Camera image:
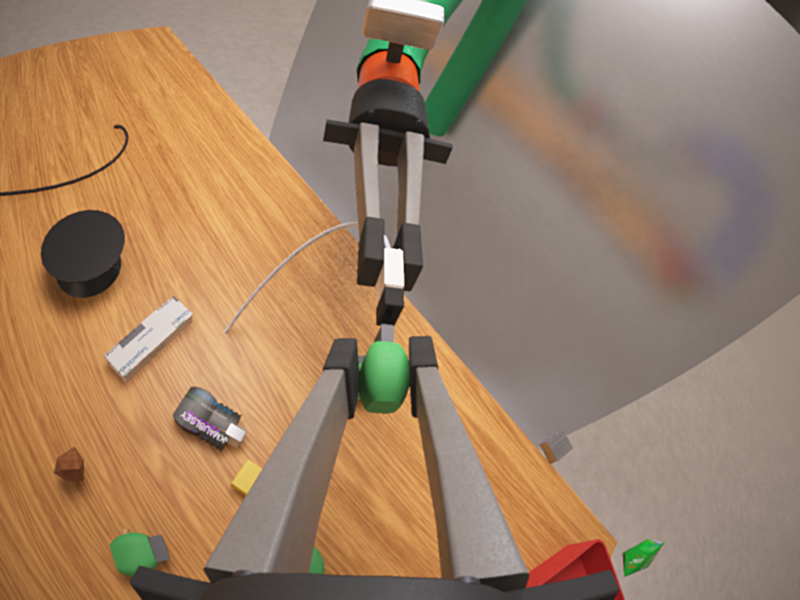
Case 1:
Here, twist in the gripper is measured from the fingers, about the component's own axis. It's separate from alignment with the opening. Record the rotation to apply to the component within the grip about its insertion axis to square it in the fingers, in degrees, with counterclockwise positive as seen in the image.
+16°

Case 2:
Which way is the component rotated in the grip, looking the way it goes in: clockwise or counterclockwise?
clockwise

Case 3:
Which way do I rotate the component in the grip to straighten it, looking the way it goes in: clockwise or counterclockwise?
counterclockwise

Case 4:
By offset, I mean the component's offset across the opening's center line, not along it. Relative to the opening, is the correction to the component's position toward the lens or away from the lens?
Away from the lens

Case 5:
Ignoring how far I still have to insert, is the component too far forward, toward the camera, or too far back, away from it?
It's too far forward.

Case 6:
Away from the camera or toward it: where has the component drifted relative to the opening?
Toward it

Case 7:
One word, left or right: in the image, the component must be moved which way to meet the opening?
right

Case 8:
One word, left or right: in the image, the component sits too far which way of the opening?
left

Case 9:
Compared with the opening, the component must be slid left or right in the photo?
Right
